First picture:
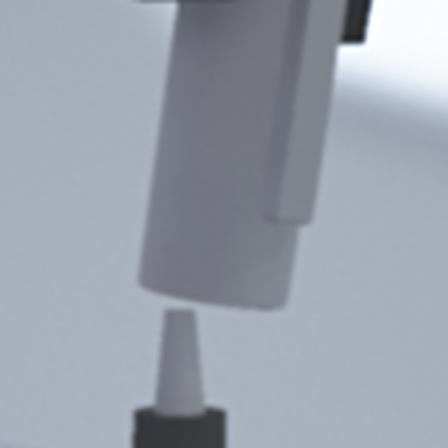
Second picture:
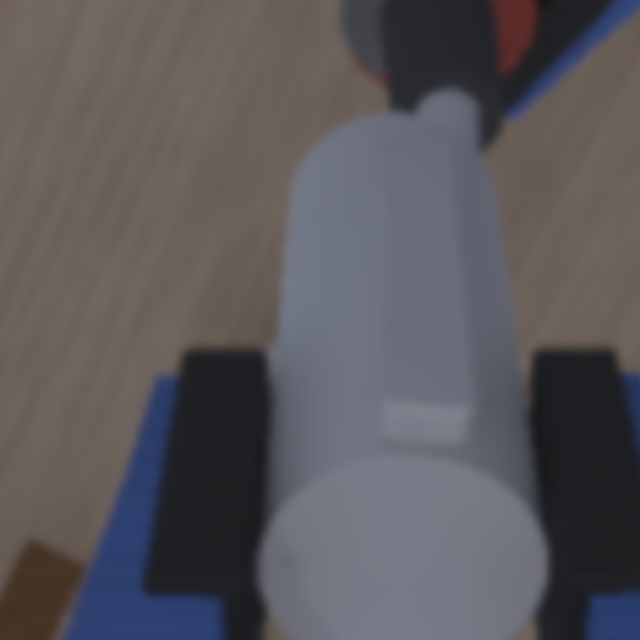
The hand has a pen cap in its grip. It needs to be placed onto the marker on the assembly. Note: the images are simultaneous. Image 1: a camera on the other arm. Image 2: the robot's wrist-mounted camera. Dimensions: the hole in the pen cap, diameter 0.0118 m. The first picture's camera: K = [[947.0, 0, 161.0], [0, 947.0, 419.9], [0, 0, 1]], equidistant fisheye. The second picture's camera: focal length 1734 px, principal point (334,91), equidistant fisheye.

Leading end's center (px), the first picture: (212,294)
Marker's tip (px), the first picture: (179,310)
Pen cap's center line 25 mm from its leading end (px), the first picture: (248,54)
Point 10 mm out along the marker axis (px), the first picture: (179,209)
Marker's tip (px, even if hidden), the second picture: (455,191)
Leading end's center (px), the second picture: (393,205)
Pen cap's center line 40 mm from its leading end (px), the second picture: (402,531)
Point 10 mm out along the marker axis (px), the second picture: (464,275)
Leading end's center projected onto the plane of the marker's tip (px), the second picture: (392,193)
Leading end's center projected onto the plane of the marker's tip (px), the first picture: (212,308)
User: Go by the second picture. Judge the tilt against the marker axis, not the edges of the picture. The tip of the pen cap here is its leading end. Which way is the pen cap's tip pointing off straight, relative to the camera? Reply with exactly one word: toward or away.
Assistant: away
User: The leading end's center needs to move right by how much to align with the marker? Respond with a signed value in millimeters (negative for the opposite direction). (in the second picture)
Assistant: 5
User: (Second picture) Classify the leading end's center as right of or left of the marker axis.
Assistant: Left
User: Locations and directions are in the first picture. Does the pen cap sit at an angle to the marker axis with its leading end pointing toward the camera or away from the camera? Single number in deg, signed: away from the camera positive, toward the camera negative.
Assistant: 6.2
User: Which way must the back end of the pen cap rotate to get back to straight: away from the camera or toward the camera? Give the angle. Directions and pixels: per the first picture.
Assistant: Away from the camera, 6.2°
